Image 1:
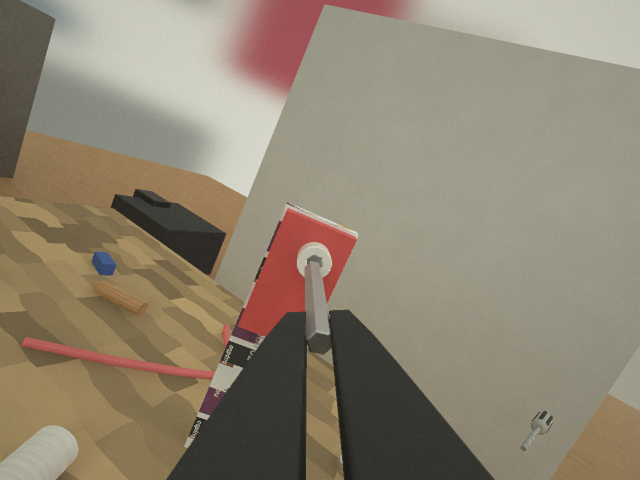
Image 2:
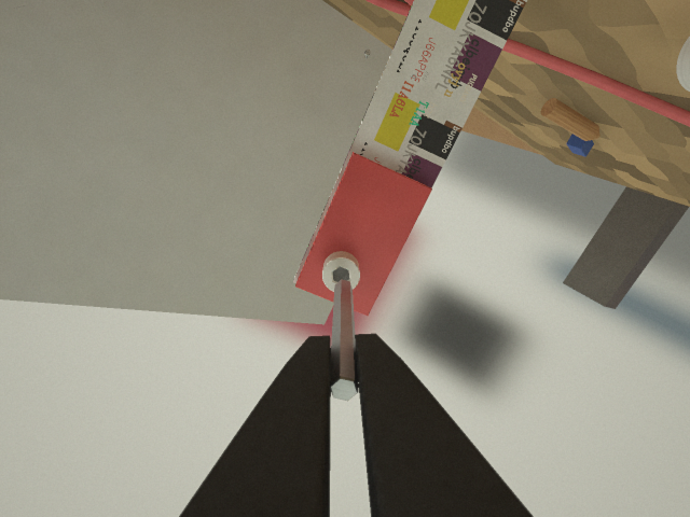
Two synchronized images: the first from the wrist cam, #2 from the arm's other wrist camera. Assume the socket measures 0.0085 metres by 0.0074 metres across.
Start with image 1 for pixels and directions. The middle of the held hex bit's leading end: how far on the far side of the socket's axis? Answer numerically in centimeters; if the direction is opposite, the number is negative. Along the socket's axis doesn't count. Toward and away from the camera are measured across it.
-0.10

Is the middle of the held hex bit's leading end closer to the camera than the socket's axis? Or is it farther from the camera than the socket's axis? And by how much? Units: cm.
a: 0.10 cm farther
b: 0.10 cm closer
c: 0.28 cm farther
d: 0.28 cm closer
b

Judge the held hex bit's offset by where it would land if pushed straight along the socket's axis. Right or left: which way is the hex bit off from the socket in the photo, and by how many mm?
Left, 1.0 mm

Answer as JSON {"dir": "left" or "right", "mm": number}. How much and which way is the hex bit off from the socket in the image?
{"dir": "left", "mm": 1.0}

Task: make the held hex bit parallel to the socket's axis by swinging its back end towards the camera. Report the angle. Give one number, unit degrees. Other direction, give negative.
0
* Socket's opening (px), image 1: (314, 263)
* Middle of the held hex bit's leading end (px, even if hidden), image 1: (312, 268)
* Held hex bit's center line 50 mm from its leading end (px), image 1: (317, 313)
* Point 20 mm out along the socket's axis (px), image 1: (315, 276)
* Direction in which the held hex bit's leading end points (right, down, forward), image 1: [-0.04, -0.21, 0.98]
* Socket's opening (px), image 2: (341, 275)
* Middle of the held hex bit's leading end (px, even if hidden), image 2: (343, 287)
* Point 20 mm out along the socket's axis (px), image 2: (340, 293)
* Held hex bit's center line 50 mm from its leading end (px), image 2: (343, 349)
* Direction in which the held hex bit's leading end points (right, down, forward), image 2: [0.01, -0.31, 0.95]
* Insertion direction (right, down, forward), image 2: [0.01, -0.31, 0.95]
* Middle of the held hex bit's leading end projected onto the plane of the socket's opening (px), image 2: (343, 277)
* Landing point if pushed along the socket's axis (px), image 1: (312, 261)
